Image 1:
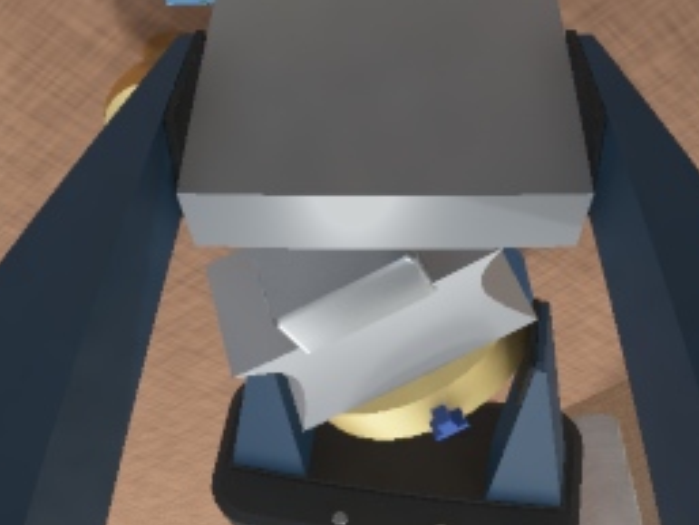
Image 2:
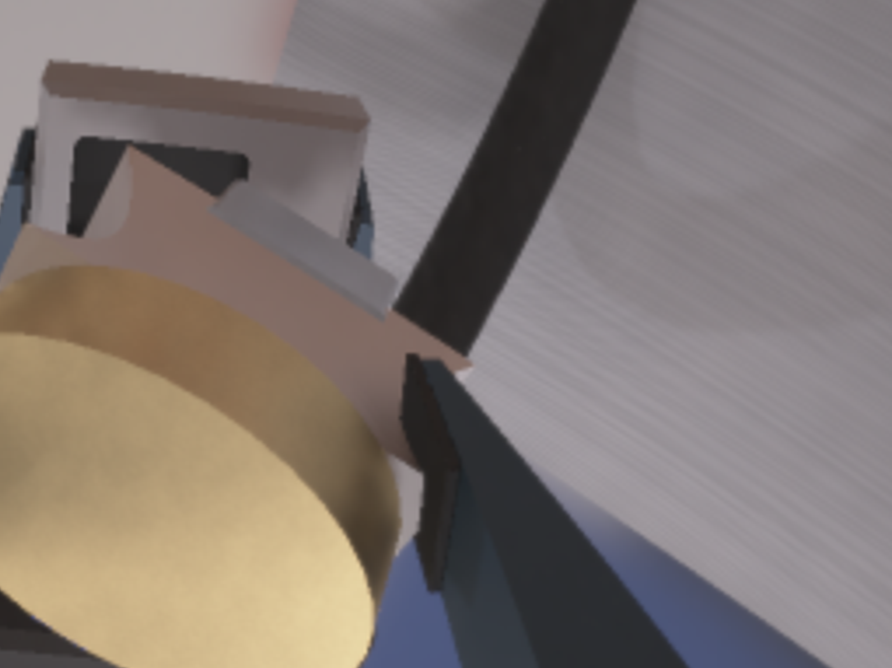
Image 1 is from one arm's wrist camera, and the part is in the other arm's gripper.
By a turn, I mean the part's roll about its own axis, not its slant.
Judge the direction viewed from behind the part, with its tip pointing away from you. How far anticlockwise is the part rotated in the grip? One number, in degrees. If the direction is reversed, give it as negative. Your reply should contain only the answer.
-28
